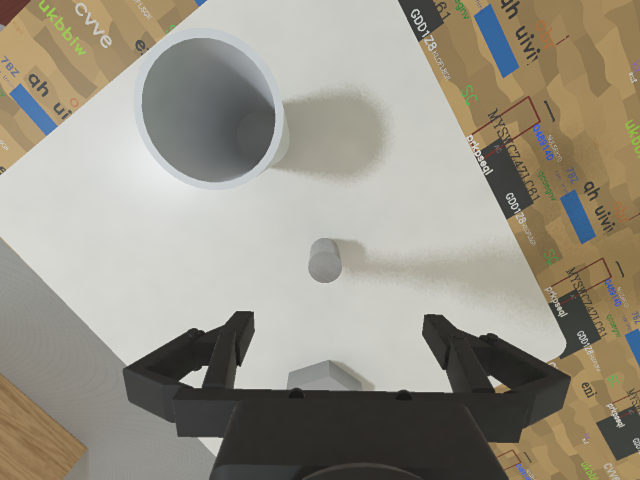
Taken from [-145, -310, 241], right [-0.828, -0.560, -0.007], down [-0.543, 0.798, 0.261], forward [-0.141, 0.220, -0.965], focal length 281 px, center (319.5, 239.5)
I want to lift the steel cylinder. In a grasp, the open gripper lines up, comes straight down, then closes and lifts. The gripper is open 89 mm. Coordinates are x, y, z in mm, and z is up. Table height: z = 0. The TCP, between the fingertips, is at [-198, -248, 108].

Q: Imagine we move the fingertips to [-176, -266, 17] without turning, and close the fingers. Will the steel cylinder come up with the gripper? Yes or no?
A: No

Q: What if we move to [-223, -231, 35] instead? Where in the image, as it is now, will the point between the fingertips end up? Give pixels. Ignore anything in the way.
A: [346, 304]

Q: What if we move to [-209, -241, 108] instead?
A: [347, 342]

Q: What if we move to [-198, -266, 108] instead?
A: [358, 297]

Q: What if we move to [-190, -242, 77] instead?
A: [319, 297]

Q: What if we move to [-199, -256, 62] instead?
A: [343, 278]

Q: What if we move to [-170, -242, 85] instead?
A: [291, 285]

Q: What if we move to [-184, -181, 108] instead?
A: [250, 396]
